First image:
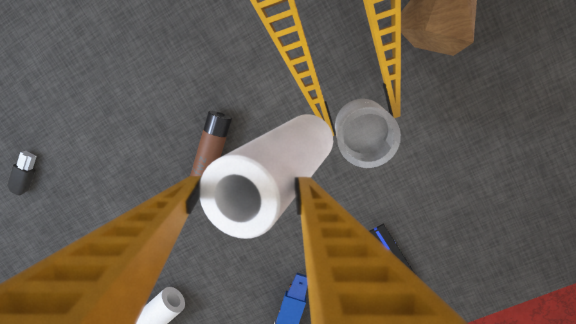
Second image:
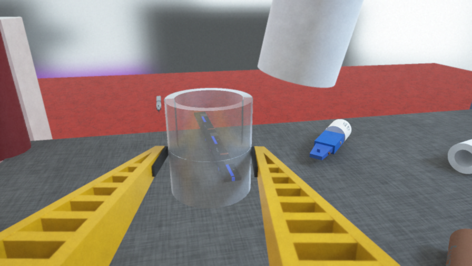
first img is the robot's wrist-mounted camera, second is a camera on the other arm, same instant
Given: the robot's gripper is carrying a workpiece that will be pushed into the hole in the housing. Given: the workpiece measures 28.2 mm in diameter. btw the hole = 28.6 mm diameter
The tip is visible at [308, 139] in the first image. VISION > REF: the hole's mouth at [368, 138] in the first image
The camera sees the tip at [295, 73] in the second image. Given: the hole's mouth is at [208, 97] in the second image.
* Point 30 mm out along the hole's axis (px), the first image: [375, 151]
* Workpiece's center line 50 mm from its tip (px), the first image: [280, 162]
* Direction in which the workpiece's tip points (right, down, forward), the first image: [0.29, -0.25, 0.92]
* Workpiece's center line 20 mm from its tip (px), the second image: [312, 15]
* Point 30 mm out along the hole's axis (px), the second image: [206, 20]
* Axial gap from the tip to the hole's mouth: 12.1 mm
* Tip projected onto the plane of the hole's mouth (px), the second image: [293, 106]
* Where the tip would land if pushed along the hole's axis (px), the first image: [308, 135]
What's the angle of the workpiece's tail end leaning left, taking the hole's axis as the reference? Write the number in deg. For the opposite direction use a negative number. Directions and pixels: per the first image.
12
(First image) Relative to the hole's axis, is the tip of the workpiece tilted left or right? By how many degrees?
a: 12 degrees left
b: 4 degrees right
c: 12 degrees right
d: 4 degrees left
c
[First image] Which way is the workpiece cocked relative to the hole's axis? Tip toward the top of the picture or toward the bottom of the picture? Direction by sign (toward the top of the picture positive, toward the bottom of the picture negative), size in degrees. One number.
-1
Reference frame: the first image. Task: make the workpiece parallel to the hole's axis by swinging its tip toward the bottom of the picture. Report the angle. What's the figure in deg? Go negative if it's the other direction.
-1
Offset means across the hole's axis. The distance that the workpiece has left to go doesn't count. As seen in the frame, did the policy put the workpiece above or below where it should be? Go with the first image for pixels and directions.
Above
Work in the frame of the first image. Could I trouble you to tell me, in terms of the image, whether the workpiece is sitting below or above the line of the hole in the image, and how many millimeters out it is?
Above, 1.2 mm
